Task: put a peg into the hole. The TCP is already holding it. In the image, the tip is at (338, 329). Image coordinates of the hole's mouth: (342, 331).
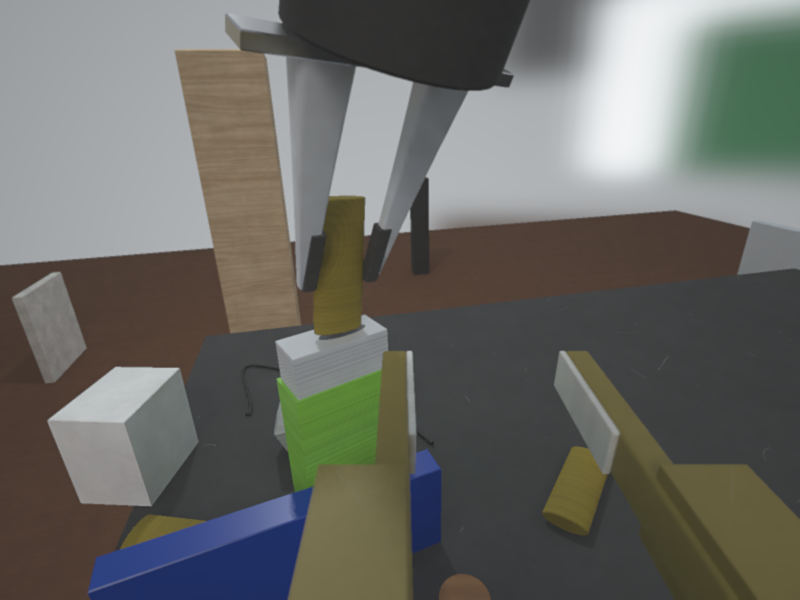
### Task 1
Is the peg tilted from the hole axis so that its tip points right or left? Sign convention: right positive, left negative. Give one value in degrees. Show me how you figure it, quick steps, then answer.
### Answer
Tip at (338, 329)
50 mm back along its center line: (339, 243)
If it were straight, that would be at (330, 243)
The difference has a component of 9.0 px right
At about 1.92 px/mm, that's 9.0 / 1.92 = 4.7 mm
Its back end leans asin(4.7 / 50) = 5° that way, so its tip points left
Final answer: -5
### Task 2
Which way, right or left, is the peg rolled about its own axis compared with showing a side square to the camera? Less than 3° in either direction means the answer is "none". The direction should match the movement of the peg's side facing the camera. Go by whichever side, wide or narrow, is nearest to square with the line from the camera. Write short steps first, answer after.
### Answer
Across its tip, its midline runs from (315, 334) to (359, 324)
Square to the camera, that would run from (313, 329) to (362, 329)
So it's rolled about 27° right
Final answer: Right
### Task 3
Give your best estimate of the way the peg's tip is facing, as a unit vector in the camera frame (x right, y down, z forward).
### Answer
[-0.06, 0.93, 0.37]
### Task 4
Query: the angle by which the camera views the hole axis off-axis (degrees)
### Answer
64°
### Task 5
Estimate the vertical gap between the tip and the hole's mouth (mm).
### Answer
2.3 mm
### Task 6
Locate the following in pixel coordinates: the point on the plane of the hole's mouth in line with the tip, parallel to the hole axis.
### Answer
(338, 333)
